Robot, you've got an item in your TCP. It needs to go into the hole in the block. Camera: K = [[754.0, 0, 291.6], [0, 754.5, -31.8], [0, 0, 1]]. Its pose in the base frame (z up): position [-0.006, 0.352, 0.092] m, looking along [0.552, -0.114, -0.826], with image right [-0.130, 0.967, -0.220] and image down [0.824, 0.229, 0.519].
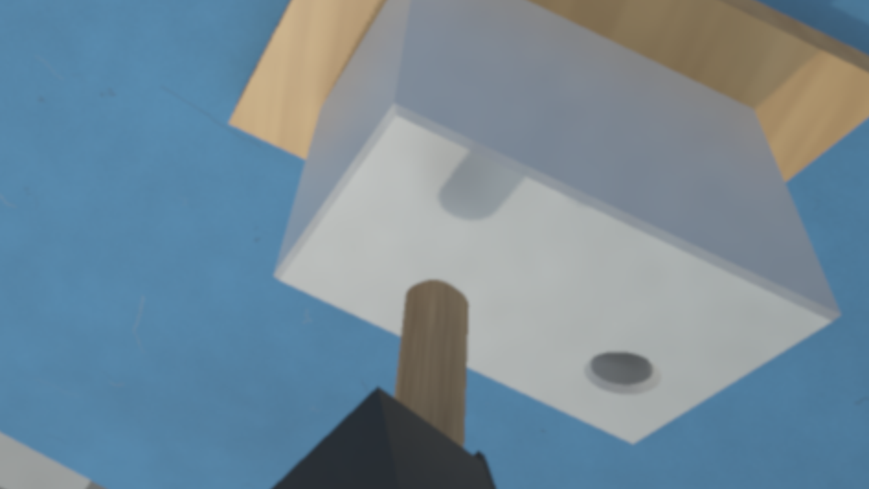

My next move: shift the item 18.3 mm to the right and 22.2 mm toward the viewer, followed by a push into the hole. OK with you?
Not yet. That move goes the wrong way. Move the item 18.3 mm to the right and 22.2 mm away from the viewer. Then guide it straight in.

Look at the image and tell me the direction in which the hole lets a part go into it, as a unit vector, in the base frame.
[0.00, 0.00, -1.00]

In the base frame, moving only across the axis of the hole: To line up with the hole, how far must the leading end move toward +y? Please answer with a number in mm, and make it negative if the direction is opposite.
24.5

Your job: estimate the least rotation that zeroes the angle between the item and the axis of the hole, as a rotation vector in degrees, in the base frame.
[0, 0, 0]

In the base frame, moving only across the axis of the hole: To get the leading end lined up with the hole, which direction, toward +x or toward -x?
+x

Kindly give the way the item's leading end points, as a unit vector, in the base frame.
[0.00, 0.00, -1.00]
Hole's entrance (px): (622,373)
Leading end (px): (437,292)
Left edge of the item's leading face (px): (417,291)
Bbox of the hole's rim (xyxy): [591, 355, 654, 390]
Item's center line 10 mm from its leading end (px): (430,392)
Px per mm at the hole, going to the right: 9.5
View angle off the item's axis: 54°
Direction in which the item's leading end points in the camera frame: [0.22, -0.52, 0.82]
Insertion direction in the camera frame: [0.22, -0.52, 0.83]
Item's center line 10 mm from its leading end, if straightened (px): (430,392)
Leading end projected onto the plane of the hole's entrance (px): (441,232)
